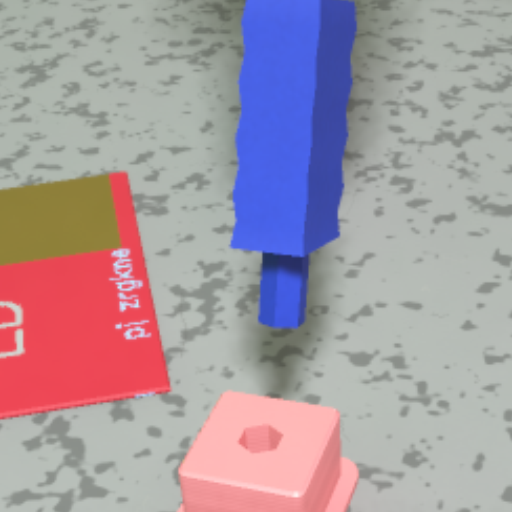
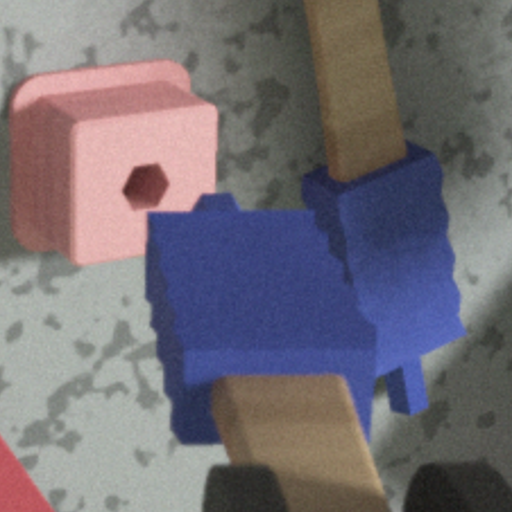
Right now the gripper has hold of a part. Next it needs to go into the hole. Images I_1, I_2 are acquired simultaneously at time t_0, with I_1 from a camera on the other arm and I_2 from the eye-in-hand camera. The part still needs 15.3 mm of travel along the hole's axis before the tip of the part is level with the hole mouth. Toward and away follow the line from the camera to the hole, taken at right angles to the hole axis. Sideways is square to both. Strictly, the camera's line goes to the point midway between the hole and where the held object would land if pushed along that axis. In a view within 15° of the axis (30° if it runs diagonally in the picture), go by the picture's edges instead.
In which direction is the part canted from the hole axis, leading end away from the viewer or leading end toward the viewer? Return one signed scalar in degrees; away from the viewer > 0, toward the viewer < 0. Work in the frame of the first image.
-21

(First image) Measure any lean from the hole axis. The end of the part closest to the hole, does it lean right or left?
It leans left.

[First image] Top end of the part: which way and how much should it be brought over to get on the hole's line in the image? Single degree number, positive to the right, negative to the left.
-8°
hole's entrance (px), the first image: (260, 438)
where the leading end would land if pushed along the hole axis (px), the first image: (288, 436)
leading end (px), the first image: (281, 323)
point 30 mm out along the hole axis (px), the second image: (321, 311)
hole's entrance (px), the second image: (145, 186)

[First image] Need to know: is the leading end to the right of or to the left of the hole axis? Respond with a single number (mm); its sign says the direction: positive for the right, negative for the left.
3.1

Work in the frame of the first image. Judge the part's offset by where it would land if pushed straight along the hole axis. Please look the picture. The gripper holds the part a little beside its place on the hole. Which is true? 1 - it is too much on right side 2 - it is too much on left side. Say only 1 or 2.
1
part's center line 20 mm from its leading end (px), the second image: (250, 317)
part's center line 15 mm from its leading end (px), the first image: (291, 176)
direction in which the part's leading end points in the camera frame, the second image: [-0.01, -0.33, 0.94]
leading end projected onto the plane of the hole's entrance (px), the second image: (134, 160)
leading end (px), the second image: (215, 215)

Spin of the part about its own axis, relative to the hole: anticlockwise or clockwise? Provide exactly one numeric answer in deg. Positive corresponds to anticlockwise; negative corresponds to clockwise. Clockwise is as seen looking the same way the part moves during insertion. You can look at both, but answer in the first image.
0
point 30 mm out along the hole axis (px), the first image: (241, 199)

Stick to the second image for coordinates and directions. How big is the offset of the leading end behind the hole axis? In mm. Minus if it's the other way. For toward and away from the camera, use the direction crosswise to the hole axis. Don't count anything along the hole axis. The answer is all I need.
-2.8

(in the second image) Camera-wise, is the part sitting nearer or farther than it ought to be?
nearer
